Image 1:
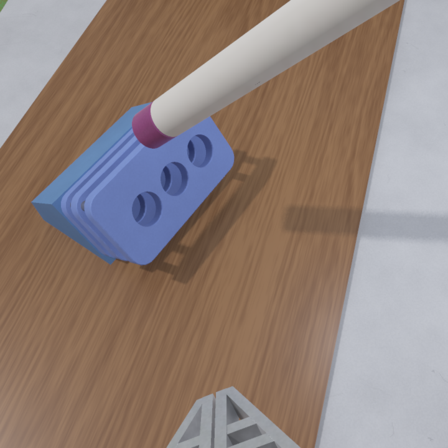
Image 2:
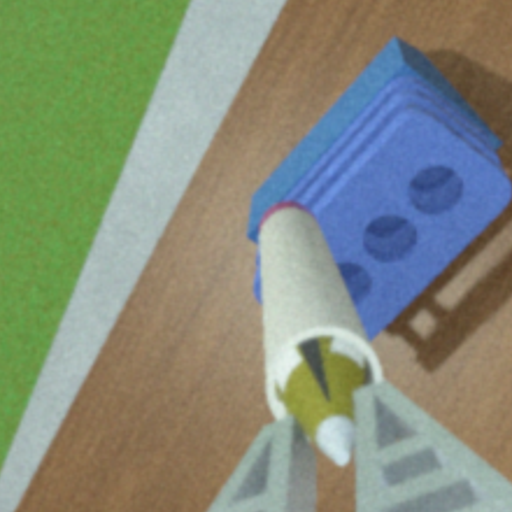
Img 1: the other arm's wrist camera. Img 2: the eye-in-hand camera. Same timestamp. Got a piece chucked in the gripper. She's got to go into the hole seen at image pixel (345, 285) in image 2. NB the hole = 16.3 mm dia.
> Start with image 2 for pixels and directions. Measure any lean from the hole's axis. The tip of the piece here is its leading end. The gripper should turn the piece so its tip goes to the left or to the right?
So the tip goes to the right.
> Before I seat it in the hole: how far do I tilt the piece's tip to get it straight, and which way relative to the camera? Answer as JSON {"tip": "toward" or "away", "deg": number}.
{"tip": "toward", "deg": 18.6}
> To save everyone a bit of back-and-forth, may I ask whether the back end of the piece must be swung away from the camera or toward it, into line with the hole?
Away
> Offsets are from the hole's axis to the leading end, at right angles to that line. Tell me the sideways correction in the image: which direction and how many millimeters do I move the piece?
Right, 15.7 mm
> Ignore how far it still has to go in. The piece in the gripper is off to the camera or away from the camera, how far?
To the camera, 31.3 mm.
